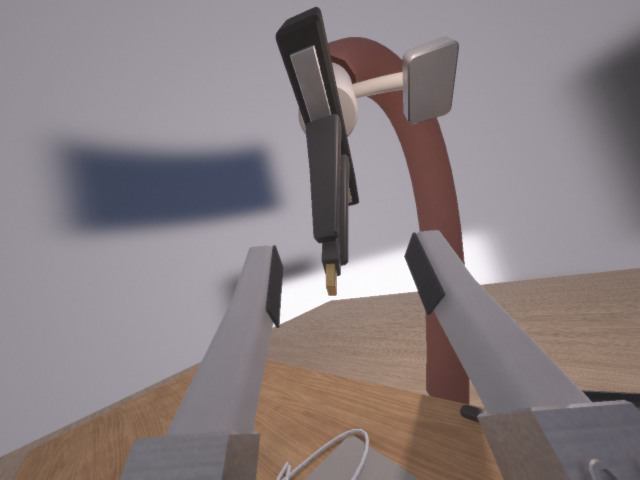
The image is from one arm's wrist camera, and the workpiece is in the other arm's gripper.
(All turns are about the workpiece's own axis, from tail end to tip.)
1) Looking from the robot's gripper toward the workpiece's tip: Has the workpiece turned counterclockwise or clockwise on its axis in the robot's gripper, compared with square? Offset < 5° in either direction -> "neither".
Counterclockwise

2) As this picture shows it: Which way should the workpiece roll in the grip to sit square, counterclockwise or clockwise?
Counterclockwise
